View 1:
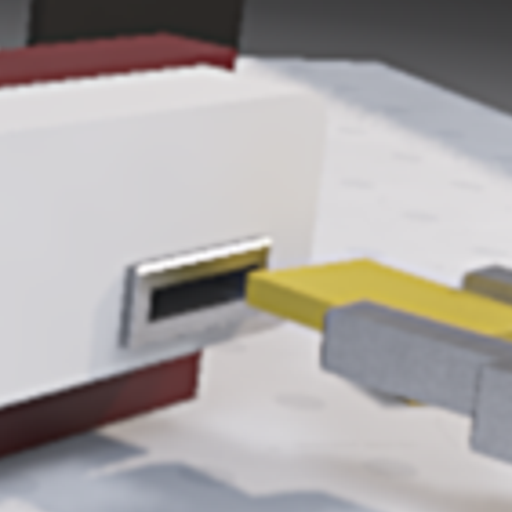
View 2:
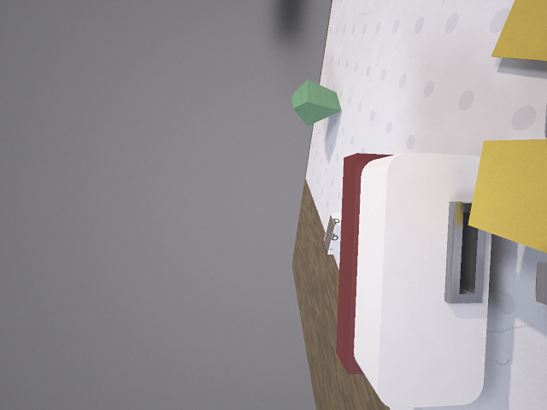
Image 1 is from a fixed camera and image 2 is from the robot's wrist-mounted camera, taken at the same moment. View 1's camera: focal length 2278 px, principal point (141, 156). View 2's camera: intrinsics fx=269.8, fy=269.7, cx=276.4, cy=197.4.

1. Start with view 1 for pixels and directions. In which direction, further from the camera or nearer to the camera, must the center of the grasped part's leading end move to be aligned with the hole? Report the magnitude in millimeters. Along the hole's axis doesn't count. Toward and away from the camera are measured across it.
27.6 mm nearer

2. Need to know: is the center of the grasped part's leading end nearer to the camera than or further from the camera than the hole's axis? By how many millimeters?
27.6 mm further

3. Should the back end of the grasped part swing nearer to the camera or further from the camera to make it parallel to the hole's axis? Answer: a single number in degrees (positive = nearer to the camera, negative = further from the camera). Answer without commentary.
-9
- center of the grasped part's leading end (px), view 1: (306, 280)
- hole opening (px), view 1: (204, 292)
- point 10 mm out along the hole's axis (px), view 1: (247, 306)
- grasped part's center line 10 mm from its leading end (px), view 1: (343, 293)
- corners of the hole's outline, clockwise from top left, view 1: (150, 287), (258, 262), (254, 297), (146, 324)
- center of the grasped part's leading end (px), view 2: (482, 184)
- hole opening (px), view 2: (469, 253)
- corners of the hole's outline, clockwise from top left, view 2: (463, 212), (478, 212), (474, 294), (459, 294)
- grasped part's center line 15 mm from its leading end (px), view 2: (519, 190)
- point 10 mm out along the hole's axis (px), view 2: (490, 259)
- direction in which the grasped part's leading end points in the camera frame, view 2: [-0.10, -0.18, 0.98]
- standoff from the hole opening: 4.1 mm
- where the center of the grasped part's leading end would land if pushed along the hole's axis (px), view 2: (474, 184)
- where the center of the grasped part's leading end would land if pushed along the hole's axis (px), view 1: (289, 275)
